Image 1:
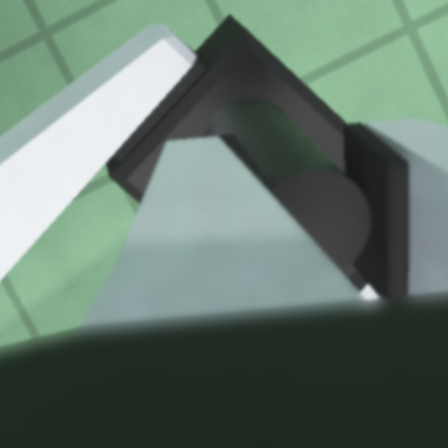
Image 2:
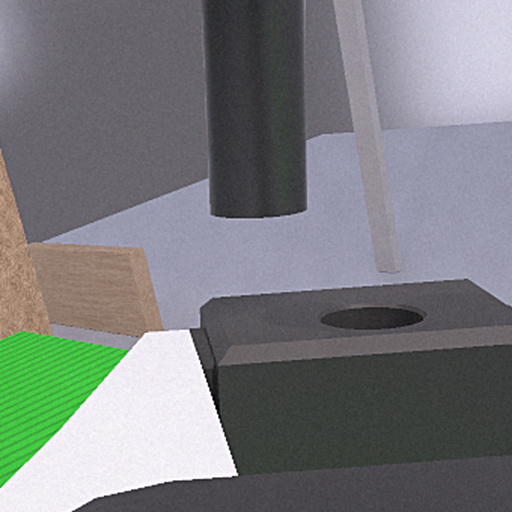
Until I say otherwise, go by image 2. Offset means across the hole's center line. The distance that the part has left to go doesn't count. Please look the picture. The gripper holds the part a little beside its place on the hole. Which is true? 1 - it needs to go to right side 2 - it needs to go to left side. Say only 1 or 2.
1
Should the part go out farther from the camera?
No
